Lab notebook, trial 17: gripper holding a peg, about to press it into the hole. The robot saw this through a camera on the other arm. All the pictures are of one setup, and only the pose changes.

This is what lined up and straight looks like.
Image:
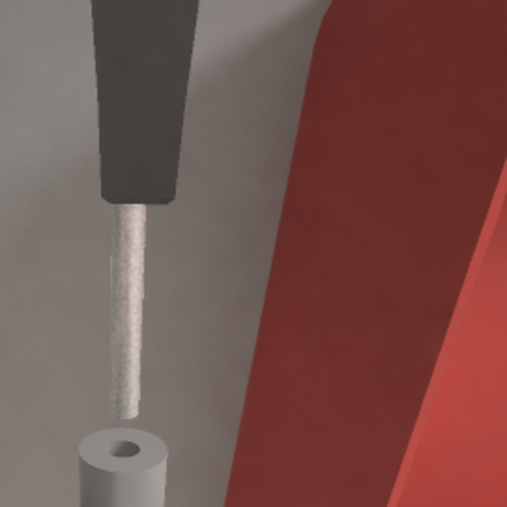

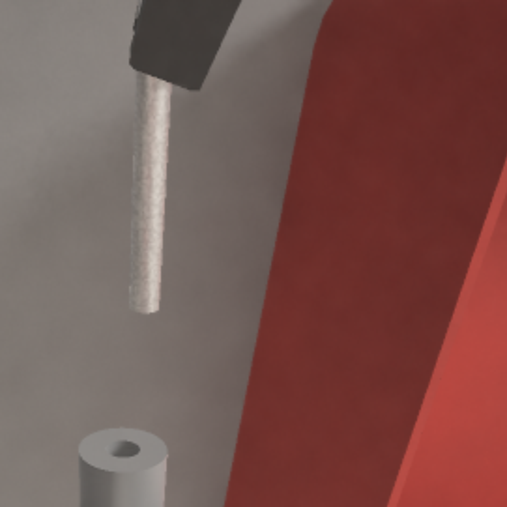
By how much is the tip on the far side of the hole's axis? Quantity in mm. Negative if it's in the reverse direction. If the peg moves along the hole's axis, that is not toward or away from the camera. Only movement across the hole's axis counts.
6
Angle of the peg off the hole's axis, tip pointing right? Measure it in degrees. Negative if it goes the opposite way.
-0.2

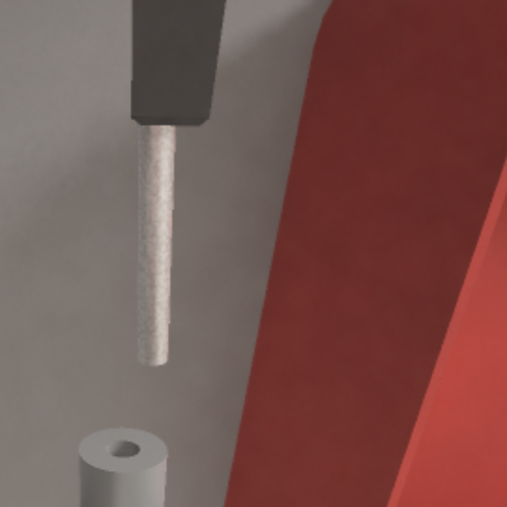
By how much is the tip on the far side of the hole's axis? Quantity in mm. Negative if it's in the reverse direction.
1
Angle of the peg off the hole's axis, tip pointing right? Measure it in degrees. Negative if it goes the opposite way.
1.5

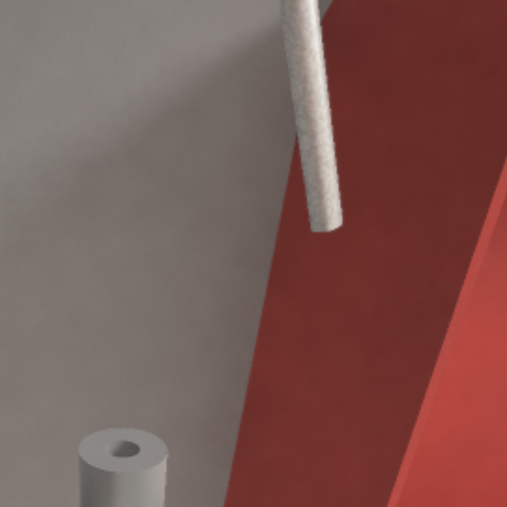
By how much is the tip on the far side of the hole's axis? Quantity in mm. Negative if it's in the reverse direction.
15
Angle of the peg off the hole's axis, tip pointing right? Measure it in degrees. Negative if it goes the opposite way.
17.8

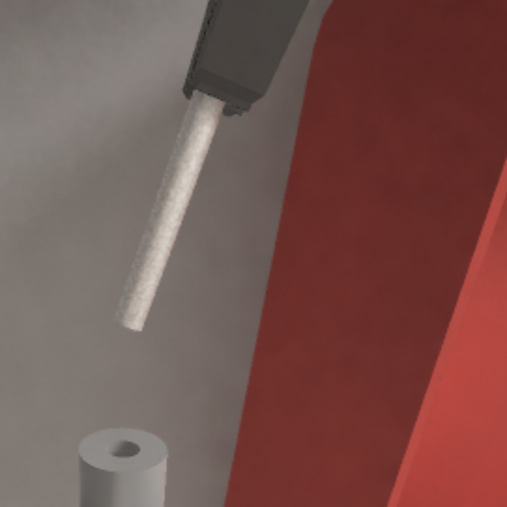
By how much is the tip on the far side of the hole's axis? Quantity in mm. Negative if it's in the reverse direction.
5
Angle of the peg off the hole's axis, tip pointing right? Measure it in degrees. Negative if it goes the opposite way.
-18.6

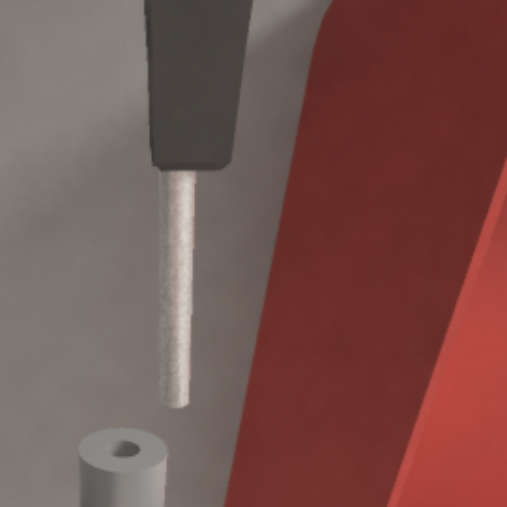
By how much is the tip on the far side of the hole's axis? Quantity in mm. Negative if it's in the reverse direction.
-3
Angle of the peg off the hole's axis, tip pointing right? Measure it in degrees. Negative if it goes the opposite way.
2.6

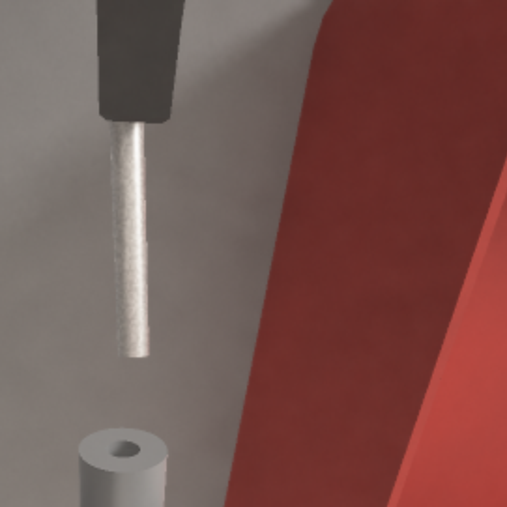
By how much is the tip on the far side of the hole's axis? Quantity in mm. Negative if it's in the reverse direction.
0
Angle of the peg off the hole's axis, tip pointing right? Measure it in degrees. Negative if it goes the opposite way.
3.4

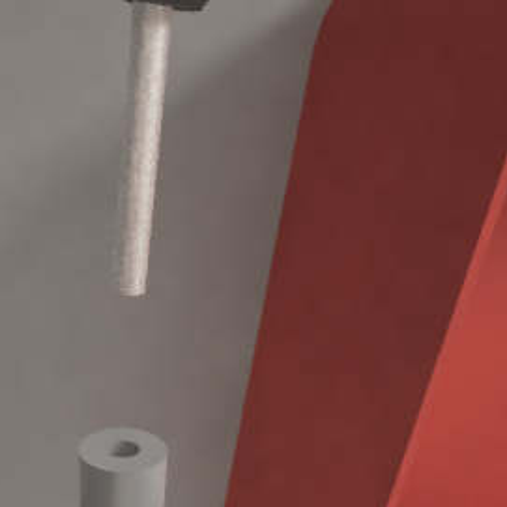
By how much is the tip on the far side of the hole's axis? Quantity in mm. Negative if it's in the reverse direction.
-2
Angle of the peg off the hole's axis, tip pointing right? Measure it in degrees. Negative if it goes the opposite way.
-3.5
